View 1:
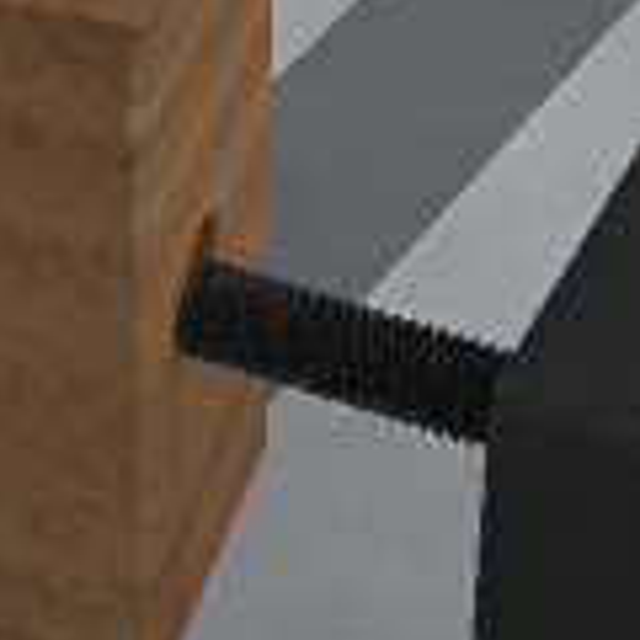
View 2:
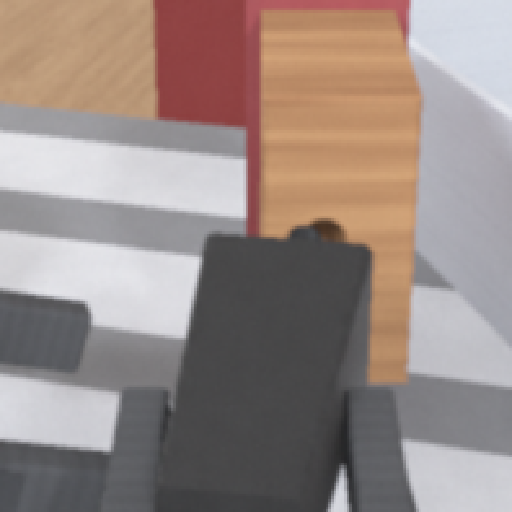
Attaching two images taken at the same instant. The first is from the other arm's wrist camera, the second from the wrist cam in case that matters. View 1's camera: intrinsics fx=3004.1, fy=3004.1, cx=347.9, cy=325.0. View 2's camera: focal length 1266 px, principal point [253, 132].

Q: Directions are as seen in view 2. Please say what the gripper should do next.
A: Swing the gripped leg's tail end 9° to the right, pivoting on its leading end. Shift the gripped leg 3 mm to the right. Then push it straight in.
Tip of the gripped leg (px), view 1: [195, 305]
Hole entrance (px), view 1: [202, 272]
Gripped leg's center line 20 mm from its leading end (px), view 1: [520, 406]
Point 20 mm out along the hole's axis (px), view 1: [538, 339]
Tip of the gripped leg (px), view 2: [304, 240]
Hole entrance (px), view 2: [323, 239]
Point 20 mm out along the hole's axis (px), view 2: [330, 305]
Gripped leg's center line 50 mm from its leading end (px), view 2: [258, 428]
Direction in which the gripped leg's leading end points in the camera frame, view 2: [0.15, -0.38, 0.91]
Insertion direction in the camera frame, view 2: [0.00, -0.39, 0.92]
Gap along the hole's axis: 1 mm
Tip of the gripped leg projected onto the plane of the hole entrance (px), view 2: [304, 239]
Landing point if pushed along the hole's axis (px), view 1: [186, 303]

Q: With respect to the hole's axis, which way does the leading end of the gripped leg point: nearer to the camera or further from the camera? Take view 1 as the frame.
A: Further

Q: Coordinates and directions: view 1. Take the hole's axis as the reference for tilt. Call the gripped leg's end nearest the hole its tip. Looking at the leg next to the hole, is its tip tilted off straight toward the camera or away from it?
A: Its tip is tilted off away from the camera.

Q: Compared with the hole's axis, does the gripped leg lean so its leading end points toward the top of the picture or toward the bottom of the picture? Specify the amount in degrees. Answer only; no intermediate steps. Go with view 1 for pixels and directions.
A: Up, 5°
